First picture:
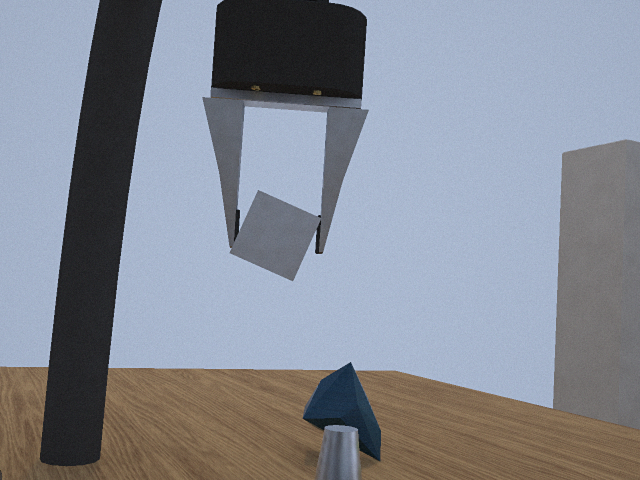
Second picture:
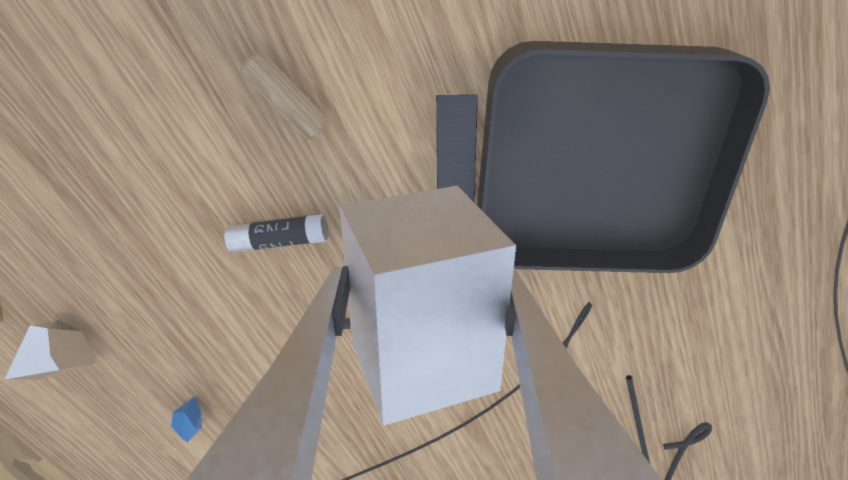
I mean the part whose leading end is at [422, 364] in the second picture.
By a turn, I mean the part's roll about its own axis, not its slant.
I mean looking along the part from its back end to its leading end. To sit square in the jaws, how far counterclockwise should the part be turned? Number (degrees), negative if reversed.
-20
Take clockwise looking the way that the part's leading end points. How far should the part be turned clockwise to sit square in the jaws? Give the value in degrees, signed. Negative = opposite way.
20
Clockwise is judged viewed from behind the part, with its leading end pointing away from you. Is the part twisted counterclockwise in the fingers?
Yes
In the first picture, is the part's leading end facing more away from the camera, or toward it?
Toward
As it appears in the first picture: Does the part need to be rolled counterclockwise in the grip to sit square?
Yes
